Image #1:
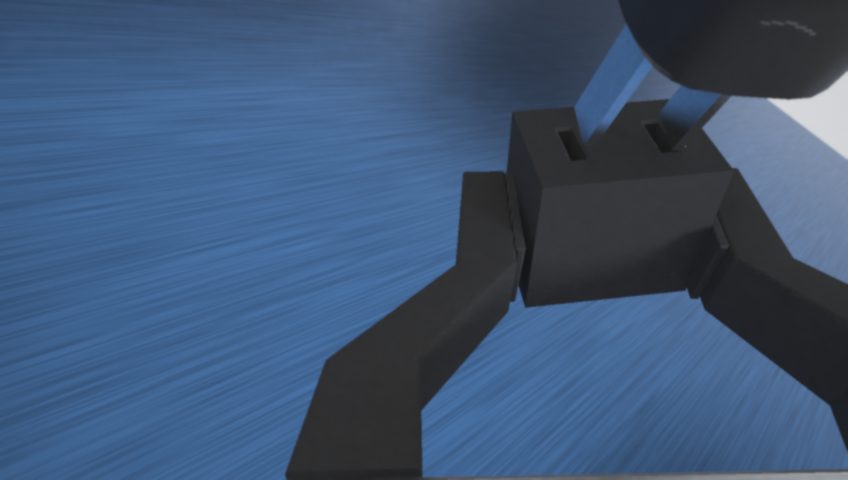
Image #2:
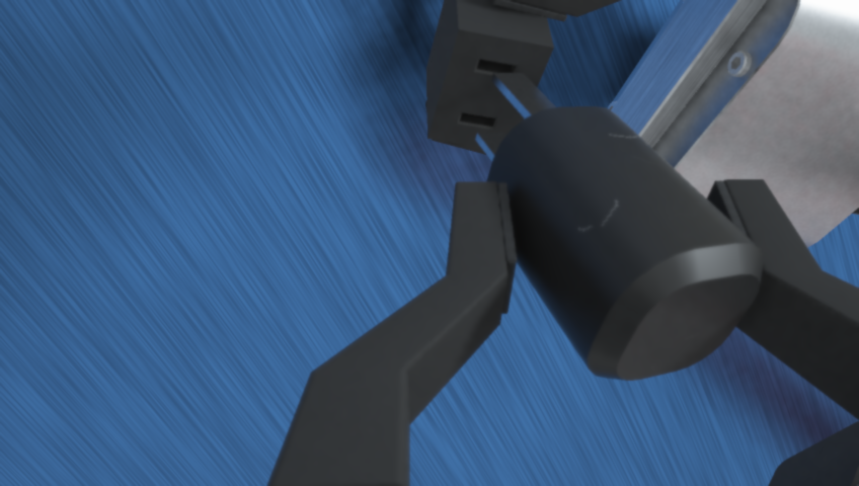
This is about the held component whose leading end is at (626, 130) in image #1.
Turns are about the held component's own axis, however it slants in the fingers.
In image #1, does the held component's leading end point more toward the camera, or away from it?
Away
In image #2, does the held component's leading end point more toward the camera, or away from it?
Away
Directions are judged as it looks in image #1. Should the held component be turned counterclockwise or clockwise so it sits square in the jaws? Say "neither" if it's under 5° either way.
Counterclockwise
